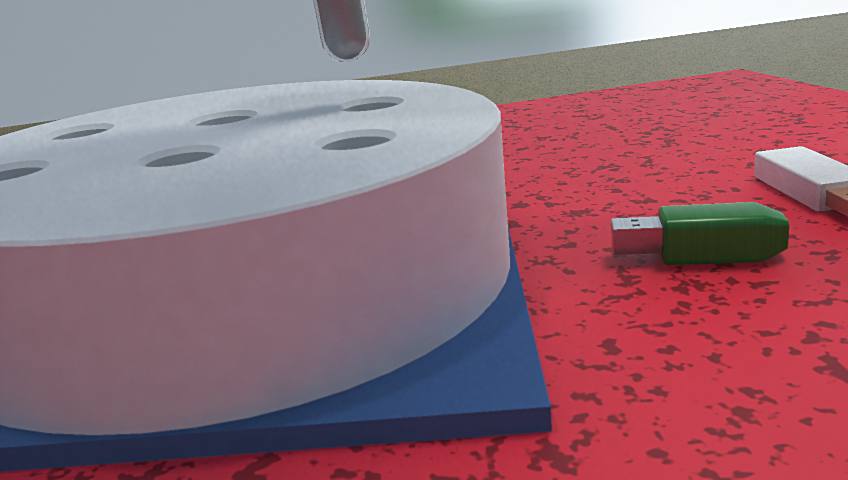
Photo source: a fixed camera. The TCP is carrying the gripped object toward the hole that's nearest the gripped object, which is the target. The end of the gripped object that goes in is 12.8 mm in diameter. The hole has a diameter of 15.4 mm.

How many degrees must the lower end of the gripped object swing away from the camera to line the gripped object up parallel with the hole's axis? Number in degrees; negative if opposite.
0
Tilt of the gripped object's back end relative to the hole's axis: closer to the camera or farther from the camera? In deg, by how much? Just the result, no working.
0°
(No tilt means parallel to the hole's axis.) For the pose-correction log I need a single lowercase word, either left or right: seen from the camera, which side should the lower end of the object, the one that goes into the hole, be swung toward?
left
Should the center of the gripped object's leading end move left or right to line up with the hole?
Right
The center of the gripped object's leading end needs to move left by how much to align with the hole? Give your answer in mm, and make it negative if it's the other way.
-3.8
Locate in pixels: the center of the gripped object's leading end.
(349, 61)
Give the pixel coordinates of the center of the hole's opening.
(369, 103)
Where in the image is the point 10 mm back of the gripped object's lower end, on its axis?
(342, 22)
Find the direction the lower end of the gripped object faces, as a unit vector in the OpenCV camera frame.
[0.15, 0.92, 0.36]
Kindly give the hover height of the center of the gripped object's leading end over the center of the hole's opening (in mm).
11.3
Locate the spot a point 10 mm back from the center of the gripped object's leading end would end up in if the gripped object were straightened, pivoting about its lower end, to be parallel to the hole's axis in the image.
(344, 22)
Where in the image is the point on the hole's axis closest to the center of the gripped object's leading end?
(364, 60)
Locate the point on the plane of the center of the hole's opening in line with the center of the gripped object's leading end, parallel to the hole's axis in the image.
(355, 104)
